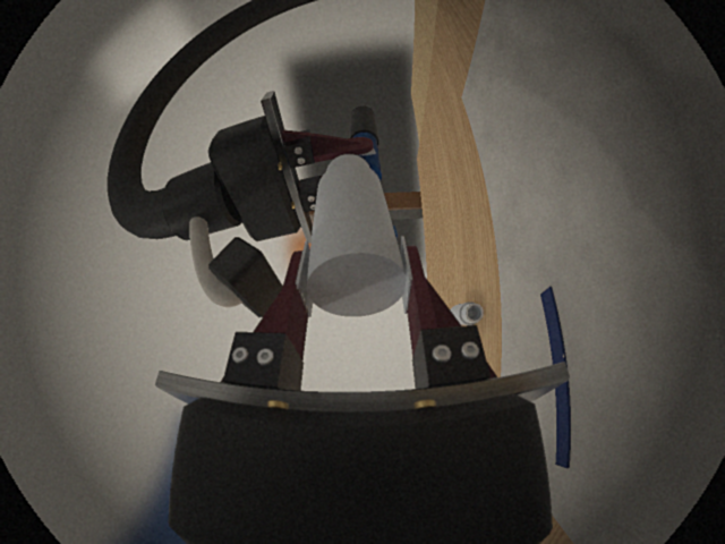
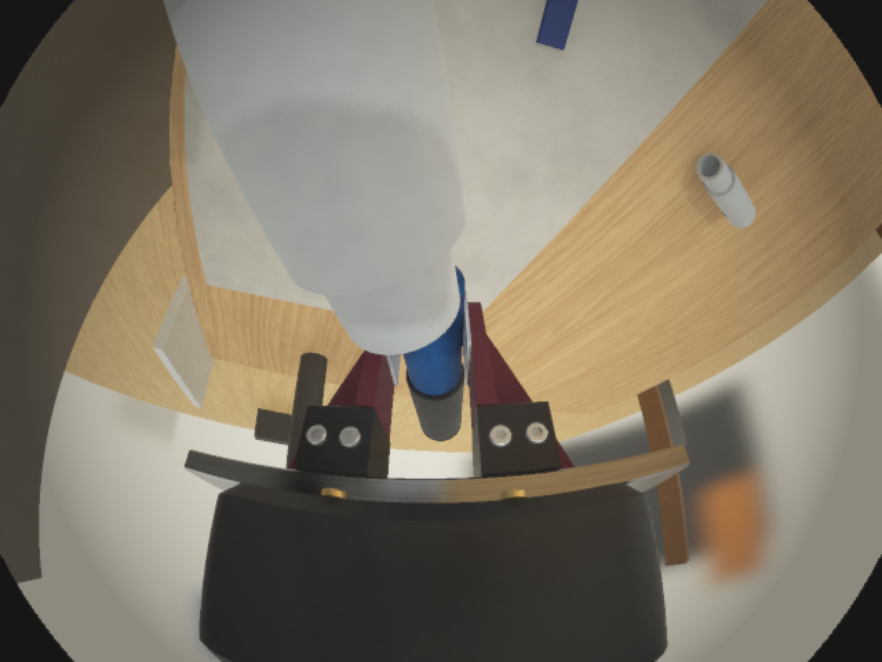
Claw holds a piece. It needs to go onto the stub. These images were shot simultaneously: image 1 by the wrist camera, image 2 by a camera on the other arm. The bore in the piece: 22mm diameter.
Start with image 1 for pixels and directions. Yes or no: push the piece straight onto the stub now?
No. Swing the piece's back end 3° left and 7° away from the camera, pivoting on its leading end. Move the piece 11 mm right and 4 mm away from the camera. Then push it straight on.
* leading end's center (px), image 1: [348, 174]
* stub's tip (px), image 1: [365, 178]
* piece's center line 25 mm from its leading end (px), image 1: [349, 193]
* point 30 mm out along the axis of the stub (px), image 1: [366, 207]
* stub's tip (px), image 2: [424, 278]
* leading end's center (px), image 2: [400, 305]
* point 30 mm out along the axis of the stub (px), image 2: [414, 176]
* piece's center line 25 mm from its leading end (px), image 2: [368, 216]
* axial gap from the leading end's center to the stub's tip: 2 mm
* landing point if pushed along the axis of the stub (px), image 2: [401, 311]
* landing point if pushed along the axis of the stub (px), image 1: [348, 173]
